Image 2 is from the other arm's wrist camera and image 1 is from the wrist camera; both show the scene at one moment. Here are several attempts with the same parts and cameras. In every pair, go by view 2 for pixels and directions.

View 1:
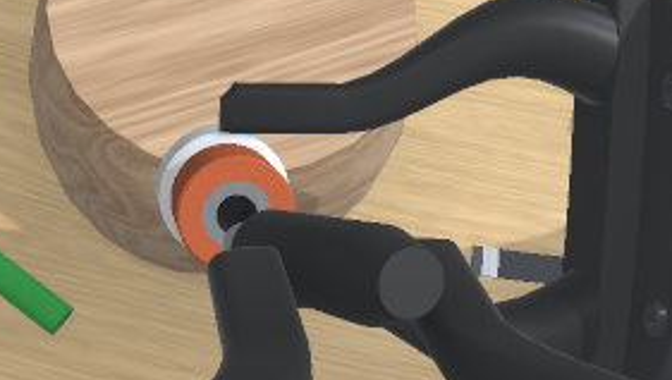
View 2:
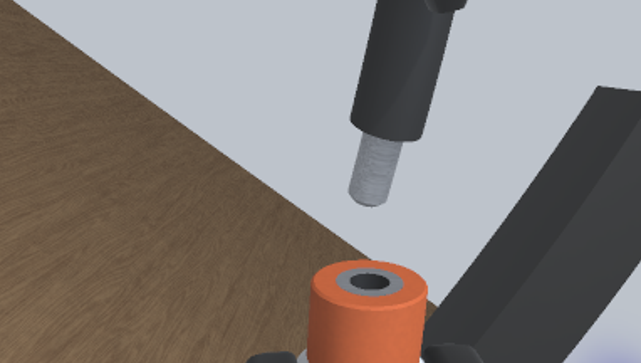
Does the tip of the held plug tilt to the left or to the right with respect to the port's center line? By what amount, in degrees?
10.9° left
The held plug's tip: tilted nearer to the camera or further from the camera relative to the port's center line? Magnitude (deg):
7.7° further
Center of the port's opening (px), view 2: [369, 281]

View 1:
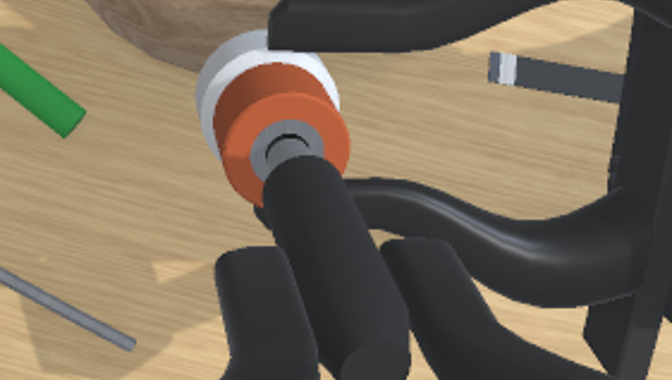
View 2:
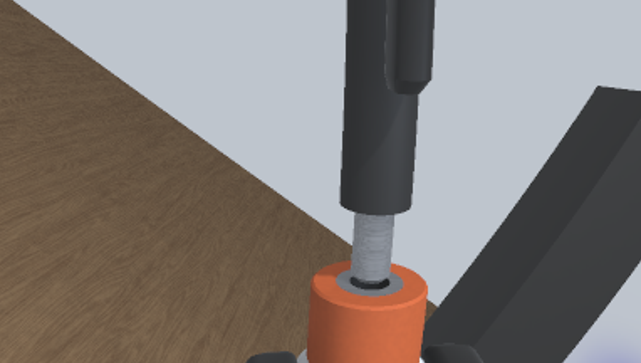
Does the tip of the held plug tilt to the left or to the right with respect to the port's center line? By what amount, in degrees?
0.0°
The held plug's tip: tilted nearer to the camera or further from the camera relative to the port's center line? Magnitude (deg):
0.0°
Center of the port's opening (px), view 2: [369, 281]

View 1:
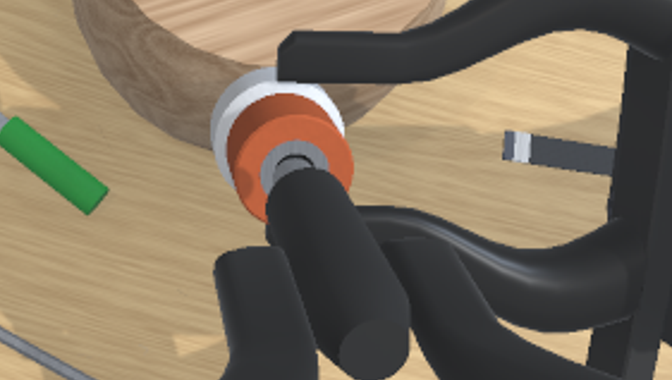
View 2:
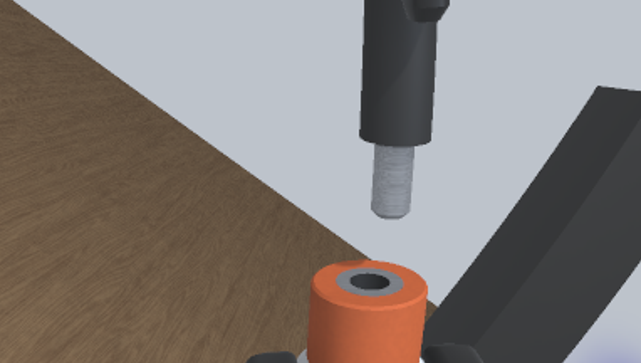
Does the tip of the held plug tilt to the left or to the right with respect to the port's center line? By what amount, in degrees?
0.0°
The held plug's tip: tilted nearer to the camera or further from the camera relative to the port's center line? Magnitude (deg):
0.0°
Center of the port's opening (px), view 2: [369, 281]

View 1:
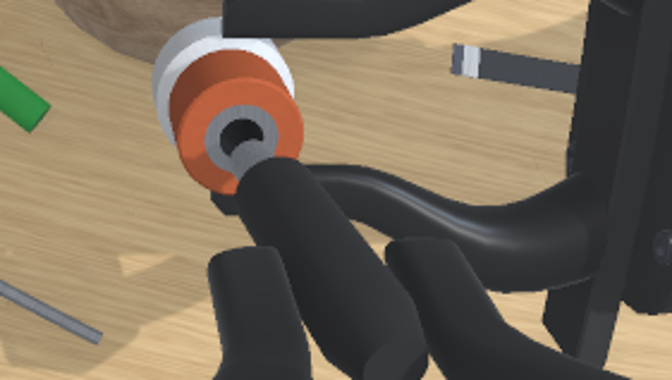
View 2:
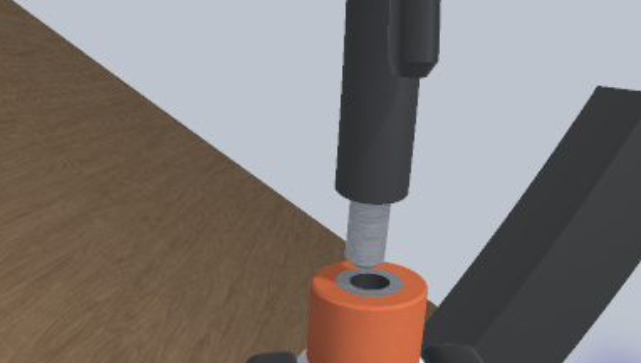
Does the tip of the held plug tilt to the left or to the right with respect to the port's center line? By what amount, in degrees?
1.7° left
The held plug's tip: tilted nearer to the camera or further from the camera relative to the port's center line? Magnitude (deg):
6.4° further
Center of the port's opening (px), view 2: [369, 281]

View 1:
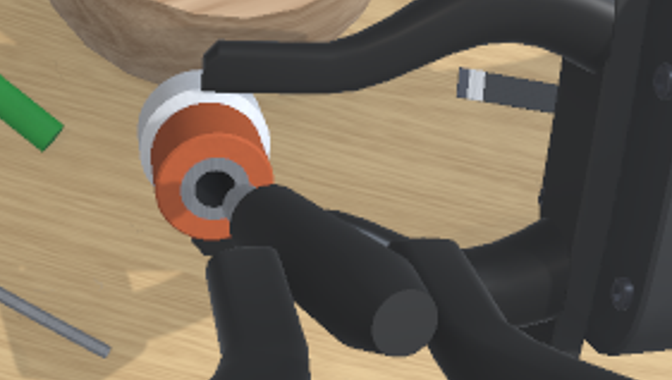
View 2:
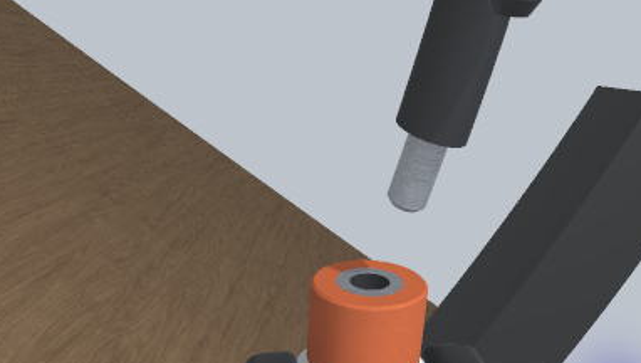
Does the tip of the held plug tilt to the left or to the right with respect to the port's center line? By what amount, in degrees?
14.8° left
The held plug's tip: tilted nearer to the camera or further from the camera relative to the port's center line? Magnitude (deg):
5.8° further
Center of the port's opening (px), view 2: [369, 281]

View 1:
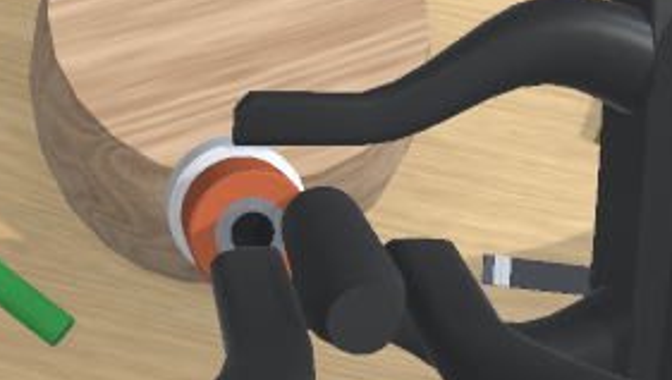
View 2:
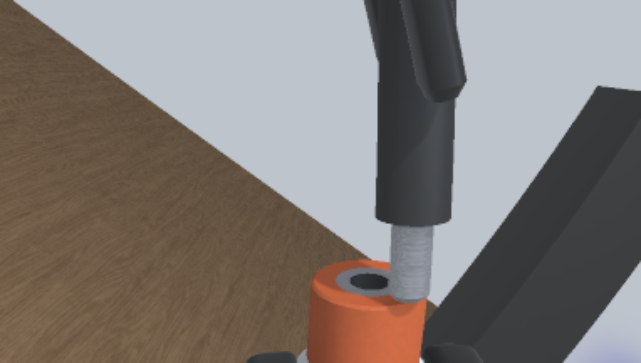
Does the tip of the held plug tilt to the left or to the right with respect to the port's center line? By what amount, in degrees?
2.1° right
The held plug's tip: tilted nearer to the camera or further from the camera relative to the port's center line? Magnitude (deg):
5.5° nearer
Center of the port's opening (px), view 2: [369, 281]
